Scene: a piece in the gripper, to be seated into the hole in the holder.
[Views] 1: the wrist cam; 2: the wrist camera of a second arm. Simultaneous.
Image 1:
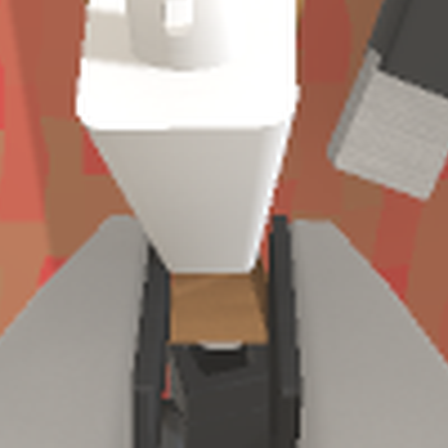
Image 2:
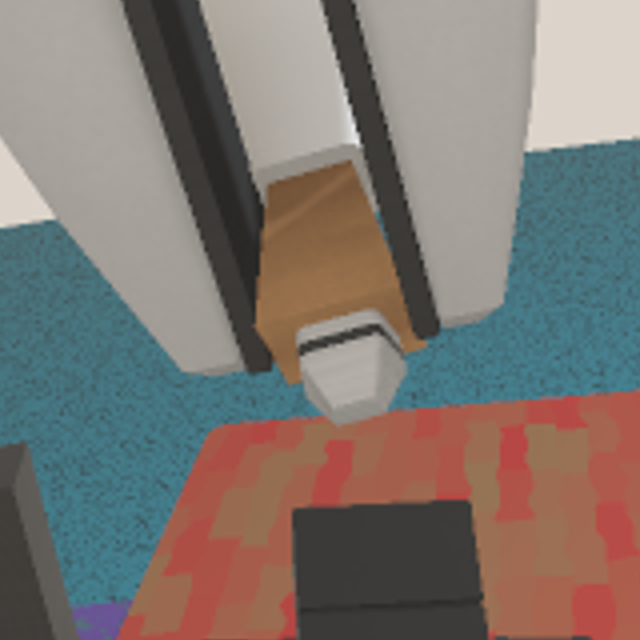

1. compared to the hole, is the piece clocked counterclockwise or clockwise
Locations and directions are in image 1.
clockwise
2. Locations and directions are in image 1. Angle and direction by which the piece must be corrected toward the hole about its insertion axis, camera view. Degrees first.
17° counterclockwise
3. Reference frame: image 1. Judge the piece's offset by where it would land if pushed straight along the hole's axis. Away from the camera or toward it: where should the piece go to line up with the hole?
Away from it
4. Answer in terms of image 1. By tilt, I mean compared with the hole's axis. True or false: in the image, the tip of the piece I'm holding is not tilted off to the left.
True
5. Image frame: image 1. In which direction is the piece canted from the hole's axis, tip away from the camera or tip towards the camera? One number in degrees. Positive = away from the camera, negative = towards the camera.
1
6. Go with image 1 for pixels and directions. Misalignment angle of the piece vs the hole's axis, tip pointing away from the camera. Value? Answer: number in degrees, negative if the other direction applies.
1
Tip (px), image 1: (223, 339)
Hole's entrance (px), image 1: (222, 352)
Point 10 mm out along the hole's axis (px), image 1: (223, 311)
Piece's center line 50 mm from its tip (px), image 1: (190, 62)
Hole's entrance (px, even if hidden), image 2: (377, 532)
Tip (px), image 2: (357, 411)
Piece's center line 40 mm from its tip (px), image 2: (294, 54)
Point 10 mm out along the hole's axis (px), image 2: (366, 418)
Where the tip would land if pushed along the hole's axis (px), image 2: (366, 513)
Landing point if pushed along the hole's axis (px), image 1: (221, 374)
